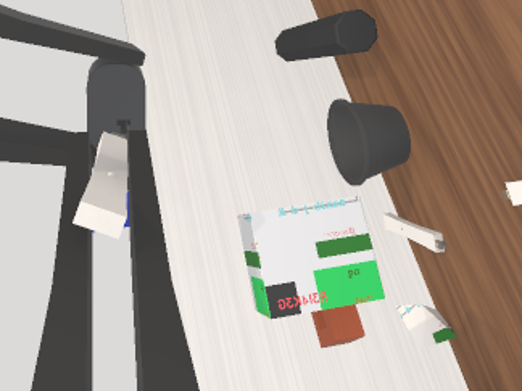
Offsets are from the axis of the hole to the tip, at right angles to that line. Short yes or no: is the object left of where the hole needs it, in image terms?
Yes
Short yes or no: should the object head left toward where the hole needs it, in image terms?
No
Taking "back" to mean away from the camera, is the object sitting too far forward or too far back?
too far forward
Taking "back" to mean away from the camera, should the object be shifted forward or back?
back
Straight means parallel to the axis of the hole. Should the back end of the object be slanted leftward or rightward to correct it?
It should be slanted rightward.
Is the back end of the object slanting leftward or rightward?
It slants leftward.
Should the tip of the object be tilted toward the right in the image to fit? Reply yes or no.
no
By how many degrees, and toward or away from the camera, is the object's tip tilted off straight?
4.0 degrees, away from the camera.
